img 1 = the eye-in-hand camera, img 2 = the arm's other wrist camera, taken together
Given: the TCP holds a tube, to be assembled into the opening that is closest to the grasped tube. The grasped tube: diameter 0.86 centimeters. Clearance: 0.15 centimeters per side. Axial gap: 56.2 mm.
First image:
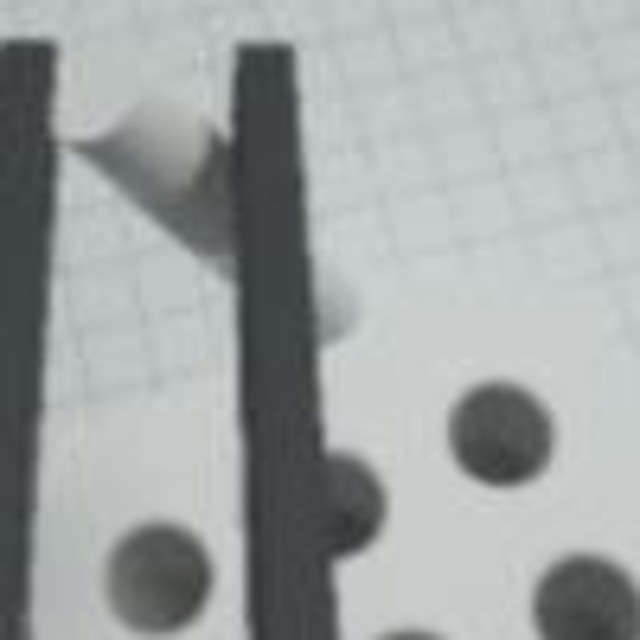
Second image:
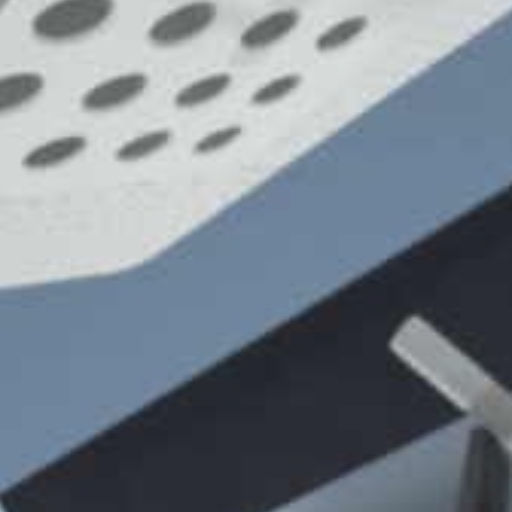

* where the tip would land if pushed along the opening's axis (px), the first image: [330, 515]
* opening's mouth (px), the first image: [331, 503]
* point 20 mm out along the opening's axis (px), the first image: [328, 438]
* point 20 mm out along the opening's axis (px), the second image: [323, 177]
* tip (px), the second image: [403, 331]

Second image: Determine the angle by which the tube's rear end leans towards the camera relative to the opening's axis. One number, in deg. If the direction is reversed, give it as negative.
6

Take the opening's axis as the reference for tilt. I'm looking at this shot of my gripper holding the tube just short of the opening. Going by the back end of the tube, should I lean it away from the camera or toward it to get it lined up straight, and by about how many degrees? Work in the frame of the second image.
Away from the camera, 6°

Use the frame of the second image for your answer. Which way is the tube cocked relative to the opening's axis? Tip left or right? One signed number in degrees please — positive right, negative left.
-22

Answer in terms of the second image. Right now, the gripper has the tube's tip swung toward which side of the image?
Left
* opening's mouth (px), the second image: [278, 90]
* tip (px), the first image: [323, 304]
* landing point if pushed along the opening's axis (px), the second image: [276, 89]
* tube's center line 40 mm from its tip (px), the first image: [106, 102]
